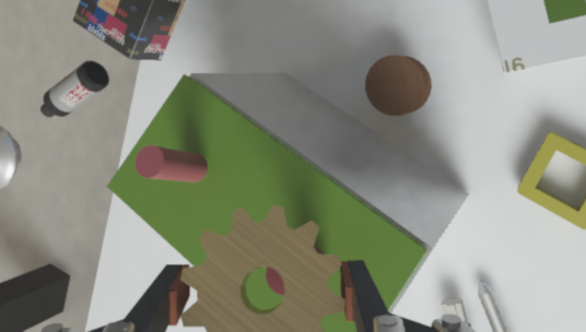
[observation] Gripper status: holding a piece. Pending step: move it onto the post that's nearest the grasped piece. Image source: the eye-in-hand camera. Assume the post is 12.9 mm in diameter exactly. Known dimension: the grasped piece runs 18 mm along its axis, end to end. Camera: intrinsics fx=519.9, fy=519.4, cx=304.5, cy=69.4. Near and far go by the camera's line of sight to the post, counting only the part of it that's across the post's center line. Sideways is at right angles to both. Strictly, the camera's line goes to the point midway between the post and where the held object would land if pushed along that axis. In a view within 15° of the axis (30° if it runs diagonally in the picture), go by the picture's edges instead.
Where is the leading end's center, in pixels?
x=266, y=287
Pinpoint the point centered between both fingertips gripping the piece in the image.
x=265, y=278
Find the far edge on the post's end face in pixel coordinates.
x=266, y=281
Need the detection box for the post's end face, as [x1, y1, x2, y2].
[265, 255, 300, 295]
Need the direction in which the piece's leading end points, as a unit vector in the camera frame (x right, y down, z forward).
[-0.01, 0.36, 0.93]
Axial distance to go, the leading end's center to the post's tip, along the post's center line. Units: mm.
10.8 mm
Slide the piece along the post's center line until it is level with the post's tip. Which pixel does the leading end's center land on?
x=277, y=283
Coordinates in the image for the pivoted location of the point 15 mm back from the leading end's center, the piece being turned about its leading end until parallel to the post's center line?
x=248, y=294
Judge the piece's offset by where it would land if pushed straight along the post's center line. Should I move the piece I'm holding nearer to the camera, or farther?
I should move it nearer.
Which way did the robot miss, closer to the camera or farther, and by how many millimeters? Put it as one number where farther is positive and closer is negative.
+3.1 mm
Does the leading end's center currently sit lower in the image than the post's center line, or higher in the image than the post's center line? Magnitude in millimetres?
lower, 1.7 mm
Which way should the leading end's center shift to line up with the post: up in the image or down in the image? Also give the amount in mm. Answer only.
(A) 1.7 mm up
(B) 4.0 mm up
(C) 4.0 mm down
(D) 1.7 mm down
A
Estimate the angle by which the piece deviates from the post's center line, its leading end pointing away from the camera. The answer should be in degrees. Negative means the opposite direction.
18
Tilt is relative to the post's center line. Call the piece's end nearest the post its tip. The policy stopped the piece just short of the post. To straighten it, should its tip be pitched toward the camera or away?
Its tip should be pitched toward the camera.
